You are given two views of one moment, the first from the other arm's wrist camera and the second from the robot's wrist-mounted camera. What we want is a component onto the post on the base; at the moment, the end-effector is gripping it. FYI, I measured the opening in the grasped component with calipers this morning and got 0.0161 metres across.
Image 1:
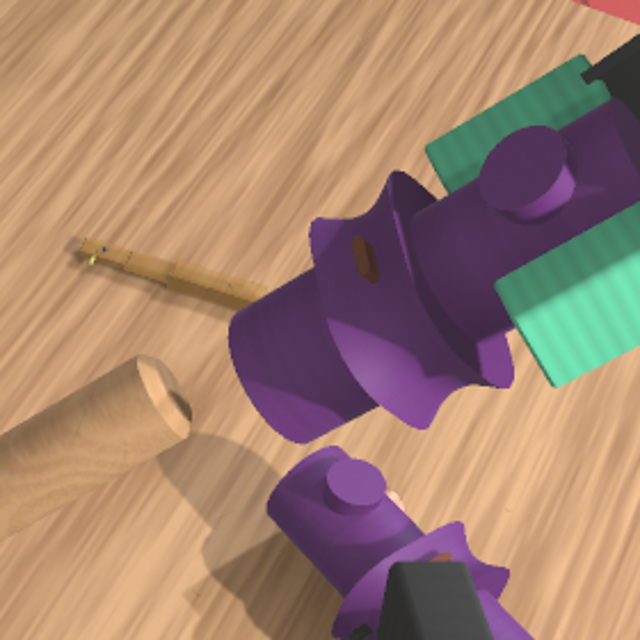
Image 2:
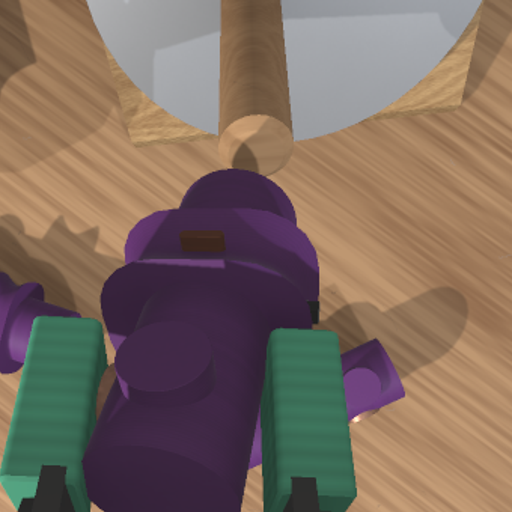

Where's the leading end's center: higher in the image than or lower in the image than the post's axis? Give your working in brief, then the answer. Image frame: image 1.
Leading end at x=272, y=377, post at x=173, y=389
Gap along the axis ≈ 14.2 mm
Pushed straight on, it lands at x=193, y=422
Its miss has a component of 37.8 px down in the image
Scale that way ≈ 6.39 px/mm
Offset = 37.8 / 6.39 = 5.9 mm
Answer: Lower
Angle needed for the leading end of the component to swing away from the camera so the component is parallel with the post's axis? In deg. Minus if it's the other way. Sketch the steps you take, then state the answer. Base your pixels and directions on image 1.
If it were straight, the component would be seen about 80° from end-on
It's seen about 66° from end-on
Its rear end leans 80 - 66 = 14° towards the camera, so its leading end points away from the camera
Answer: -14
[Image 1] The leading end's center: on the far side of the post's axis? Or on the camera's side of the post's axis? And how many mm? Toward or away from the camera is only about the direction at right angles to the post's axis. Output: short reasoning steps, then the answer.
Image 1: leading end at x=272, y=377, post at x=173, y=389
Image 2: leading end at x=237, y=222, post at x=256, y=154
Let g be the gap along the axis, d the offset away from image 1's camera, and s the offset downward in image 1
s ≈ 5.9 mm
In image 1 it looks 14.0 mm out along the axis: 0.97 g + 0.22 d = 14.0
In image 2 it looks -4.1 mm across the axis (right is positive): 0.66 d - 0.75 s = -4.1
Solving: g = 14.3 mm, d = 0.5 mm
Answer: 0.5 mm to the far side
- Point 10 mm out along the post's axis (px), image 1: x=229, y=358
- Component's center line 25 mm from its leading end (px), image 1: x=413, y=299
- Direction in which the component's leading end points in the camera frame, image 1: [-0.72, 0.40, 0.56]
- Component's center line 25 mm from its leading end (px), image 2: x=212, y=306
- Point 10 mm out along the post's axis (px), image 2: x=257, y=188
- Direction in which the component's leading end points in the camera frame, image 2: [0.21, -0.72, 0.67]
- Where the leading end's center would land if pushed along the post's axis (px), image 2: x=237, y=173
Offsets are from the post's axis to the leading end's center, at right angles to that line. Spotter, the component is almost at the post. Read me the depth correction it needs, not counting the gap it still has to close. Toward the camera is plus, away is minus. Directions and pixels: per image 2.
+4.4 mm
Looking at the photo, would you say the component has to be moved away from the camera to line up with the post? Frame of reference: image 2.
No
